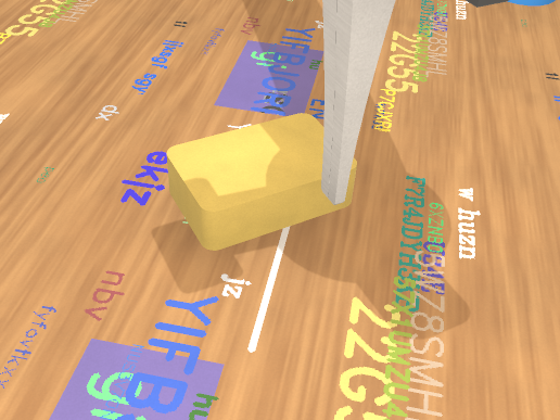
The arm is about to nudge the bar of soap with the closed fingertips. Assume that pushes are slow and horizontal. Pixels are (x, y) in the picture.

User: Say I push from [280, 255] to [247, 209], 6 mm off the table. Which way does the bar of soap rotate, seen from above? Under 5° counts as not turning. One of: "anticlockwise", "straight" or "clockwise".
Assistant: clockwise
